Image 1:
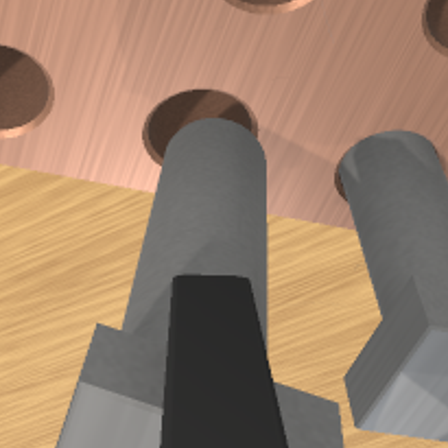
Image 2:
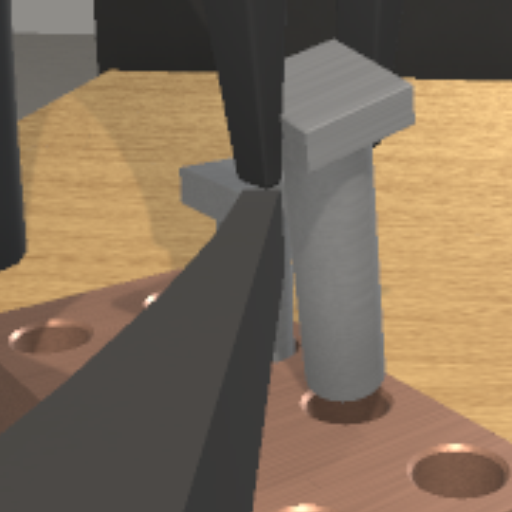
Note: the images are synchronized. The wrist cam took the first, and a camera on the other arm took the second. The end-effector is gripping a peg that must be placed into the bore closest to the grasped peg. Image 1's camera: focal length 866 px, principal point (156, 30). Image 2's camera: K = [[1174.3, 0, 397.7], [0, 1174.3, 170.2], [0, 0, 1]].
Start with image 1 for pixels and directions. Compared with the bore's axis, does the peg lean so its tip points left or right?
Right
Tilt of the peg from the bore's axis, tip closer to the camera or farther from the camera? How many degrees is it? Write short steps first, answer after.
Tip at (214, 165)
30 mm back along its center line: (206, 237)
If it were straight, that would be at (228, 274)
The difference has a component of 32.2 px closer to the camera
At about 3.59 px/mm, that's 32.2 / 3.59 = 9.0 mm
Its tail end leans asin(9.0 / 30) = 17° that way, so its tip points farther from the camera
So: 17° farther
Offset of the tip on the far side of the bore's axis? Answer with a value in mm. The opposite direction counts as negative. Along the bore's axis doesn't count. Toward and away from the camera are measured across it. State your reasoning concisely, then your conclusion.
Image 1: tip at (214, 165), bore at (200, 134)
Image 2: tip at (345, 372), bore at (347, 402)
Let g be the gap along the axis, d the offset away from image 1's camera, and s the offset to the right in image 1
s ≈ 2.4 mm
In image 1 it looks 7.1 mm out along the axis: 0.66 g + 0.75 d - 0.01 s = 7.1
In image 2 it looks 8.1 mm out along the axis: 0.89 g + 0.39 d + 0.23 s = 8.1
Solving: g = 7.0 mm, d = 3.3 mm
So: +3.3
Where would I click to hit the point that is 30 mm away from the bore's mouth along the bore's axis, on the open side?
(211, 235)
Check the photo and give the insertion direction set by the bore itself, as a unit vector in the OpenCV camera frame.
[-0.03, -0.56, 0.83]
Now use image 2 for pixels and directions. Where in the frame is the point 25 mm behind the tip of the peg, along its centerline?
(339, 305)
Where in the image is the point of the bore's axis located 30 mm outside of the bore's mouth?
(346, 302)
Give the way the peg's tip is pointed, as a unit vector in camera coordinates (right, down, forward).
[0.04, 0.82, 0.57]
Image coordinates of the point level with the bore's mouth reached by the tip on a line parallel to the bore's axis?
(345, 395)
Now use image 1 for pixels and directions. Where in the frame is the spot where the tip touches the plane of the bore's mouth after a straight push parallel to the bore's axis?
(212, 143)
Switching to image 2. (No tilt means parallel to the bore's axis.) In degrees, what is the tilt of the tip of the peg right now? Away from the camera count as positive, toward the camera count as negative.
+18°
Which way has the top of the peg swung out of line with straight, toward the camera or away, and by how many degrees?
Toward the camera, 18°
